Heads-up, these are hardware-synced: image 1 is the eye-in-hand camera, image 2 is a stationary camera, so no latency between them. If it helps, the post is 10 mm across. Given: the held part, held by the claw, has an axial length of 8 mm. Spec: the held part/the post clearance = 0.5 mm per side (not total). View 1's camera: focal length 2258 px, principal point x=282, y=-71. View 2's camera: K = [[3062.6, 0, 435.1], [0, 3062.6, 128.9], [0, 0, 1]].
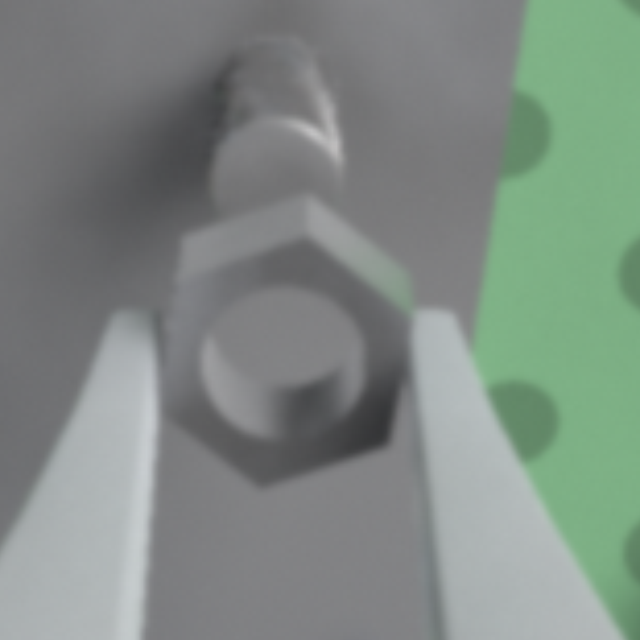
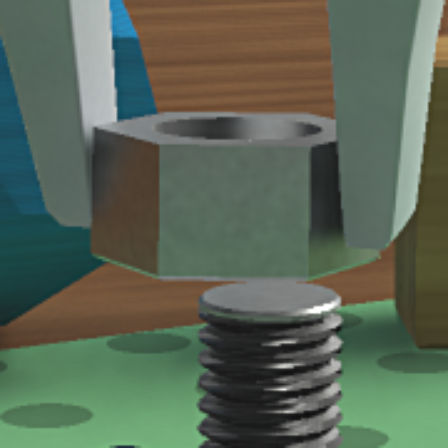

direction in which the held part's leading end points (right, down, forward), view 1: [0.00, -0.23, 0.97]
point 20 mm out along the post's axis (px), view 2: x=269, y=0
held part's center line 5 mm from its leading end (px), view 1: x=284, y=342
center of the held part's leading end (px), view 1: x=284, y=314

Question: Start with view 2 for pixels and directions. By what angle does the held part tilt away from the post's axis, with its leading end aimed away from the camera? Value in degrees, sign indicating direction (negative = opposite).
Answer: -2.7

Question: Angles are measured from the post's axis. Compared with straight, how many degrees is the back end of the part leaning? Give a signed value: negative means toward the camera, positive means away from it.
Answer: +2.7°
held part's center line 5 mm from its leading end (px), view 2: x=236, y=182
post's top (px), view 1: x=275, y=183
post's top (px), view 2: x=270, y=296
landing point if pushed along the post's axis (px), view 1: x=284, y=288
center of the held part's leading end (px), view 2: x=235, y=259
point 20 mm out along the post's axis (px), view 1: x=274, y=305
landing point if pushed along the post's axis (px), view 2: x=235, y=324

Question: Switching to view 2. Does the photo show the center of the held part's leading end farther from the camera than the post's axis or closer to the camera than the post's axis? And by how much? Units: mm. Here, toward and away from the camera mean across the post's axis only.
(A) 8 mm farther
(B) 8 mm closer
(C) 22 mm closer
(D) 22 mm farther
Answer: B

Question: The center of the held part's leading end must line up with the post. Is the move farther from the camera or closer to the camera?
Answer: farther
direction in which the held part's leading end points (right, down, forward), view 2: [-0.02, 0.99, 0.13]

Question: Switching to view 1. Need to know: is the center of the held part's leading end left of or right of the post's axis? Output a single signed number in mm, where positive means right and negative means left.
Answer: 1
